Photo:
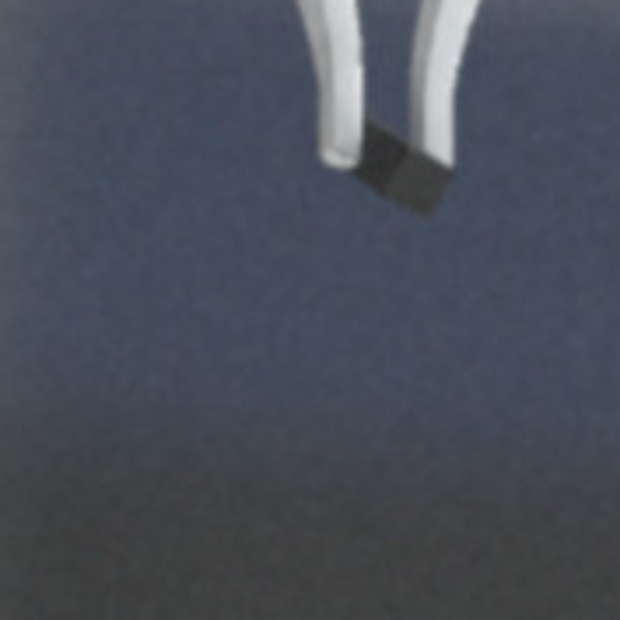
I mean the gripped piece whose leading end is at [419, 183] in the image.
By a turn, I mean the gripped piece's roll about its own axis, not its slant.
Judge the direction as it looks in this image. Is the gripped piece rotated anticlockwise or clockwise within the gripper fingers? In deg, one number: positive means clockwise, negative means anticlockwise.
18.5
